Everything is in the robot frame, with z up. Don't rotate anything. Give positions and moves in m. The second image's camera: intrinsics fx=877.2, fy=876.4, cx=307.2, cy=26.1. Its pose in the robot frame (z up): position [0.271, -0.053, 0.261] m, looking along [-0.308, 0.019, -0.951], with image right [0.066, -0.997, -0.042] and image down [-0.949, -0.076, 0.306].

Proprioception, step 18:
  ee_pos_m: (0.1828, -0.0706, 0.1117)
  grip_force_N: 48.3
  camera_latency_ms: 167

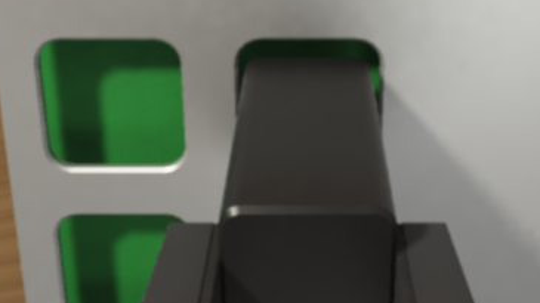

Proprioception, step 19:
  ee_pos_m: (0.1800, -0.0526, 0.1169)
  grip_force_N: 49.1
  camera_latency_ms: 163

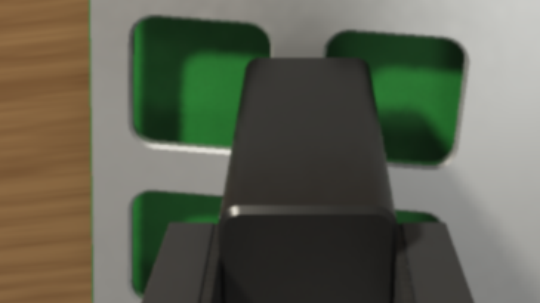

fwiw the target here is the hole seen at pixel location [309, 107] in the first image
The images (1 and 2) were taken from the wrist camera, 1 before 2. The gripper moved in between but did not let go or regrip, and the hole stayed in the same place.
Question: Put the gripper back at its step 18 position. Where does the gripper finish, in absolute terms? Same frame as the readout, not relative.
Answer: (0.1828, -0.0706, 0.1117)
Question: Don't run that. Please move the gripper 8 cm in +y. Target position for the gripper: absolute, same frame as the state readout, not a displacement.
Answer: (0.1800, 0.0274, 0.1169)
